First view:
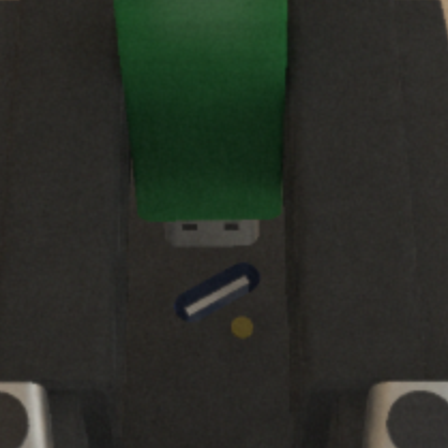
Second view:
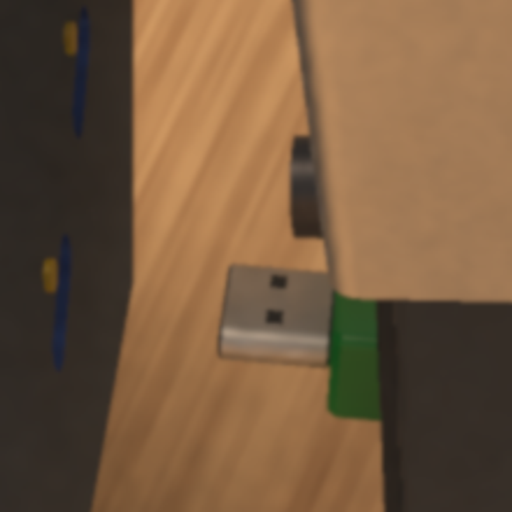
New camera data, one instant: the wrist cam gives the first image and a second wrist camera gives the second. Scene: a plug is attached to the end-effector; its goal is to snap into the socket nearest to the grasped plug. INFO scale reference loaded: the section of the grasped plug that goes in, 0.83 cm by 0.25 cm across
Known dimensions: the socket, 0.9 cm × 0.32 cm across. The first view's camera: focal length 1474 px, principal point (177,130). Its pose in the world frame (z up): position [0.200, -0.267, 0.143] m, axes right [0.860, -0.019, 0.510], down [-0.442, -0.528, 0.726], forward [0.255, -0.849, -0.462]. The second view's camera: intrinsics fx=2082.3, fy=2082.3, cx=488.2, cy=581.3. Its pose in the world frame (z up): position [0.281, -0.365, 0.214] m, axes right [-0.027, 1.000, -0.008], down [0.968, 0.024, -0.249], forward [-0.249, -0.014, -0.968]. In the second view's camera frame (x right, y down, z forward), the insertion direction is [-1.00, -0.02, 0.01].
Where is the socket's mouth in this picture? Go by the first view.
(217,291)
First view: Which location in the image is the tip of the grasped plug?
(211,236)
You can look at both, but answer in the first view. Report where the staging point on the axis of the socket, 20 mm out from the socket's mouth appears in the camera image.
(218,188)
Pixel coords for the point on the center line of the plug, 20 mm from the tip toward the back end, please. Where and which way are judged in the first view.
(205,95)
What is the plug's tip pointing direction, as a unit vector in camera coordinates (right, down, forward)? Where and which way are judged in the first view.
[0.04, 0.61, 0.79]
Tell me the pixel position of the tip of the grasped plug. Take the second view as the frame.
(223,310)
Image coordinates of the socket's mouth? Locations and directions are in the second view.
(62,302)
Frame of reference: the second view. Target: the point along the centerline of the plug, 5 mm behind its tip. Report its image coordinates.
(302,317)
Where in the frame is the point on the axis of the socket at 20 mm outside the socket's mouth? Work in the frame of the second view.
(379,309)
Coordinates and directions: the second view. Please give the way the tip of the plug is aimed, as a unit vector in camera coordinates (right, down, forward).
[-0.99, -0.08, -0.08]
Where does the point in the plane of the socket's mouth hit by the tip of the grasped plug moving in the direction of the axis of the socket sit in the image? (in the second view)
(65,306)
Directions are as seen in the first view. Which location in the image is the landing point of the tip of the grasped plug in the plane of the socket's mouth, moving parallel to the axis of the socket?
(211,284)
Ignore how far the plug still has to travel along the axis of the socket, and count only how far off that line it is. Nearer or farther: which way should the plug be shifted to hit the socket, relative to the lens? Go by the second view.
Nearer
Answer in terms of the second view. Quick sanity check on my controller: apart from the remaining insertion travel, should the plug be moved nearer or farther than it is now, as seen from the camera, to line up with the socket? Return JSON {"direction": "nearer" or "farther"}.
{"direction": "nearer"}
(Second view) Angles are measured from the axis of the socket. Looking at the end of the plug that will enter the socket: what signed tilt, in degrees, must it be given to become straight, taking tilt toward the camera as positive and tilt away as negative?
-4.7°
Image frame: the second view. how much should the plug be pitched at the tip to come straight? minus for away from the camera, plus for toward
-4.7°
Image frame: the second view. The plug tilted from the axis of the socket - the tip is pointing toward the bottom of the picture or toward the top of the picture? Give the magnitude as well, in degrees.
3.9° up
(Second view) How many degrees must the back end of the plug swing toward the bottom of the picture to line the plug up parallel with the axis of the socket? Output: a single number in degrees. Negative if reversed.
-3.9
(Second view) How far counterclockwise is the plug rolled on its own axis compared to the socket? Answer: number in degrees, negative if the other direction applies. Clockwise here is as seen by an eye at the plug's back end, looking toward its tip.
-31.0
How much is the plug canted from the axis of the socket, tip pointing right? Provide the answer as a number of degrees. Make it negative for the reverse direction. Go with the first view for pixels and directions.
1.5
